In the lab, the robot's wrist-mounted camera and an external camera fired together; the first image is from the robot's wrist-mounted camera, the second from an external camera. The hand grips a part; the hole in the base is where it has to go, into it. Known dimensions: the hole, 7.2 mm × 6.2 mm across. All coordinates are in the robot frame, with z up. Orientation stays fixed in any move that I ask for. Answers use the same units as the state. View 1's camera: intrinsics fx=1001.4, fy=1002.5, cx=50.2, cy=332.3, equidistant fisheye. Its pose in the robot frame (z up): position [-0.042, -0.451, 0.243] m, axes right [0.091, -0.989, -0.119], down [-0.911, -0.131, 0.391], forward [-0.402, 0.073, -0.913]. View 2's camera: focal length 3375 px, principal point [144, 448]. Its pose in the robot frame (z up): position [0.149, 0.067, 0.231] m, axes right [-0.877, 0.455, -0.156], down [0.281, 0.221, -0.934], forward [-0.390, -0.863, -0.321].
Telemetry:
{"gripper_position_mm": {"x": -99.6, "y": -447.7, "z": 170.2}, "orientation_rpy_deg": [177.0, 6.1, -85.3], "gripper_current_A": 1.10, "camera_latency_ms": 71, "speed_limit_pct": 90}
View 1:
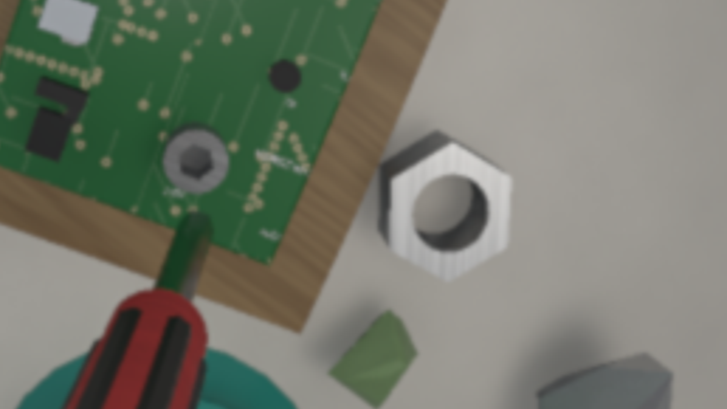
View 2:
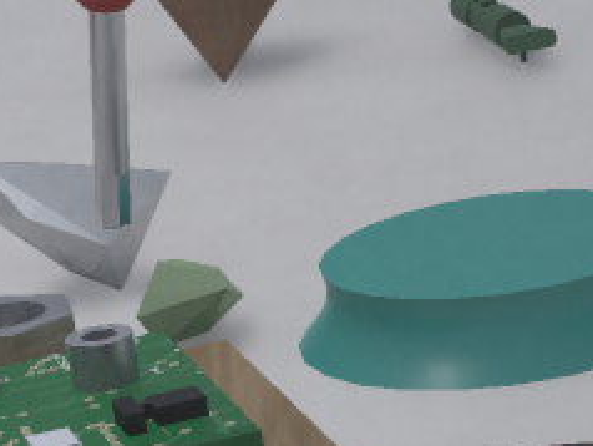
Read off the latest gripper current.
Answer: 1.10 A
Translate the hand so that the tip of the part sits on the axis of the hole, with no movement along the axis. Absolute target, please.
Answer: {"x": -92.8, "y": -447.0, "z": 170.2}
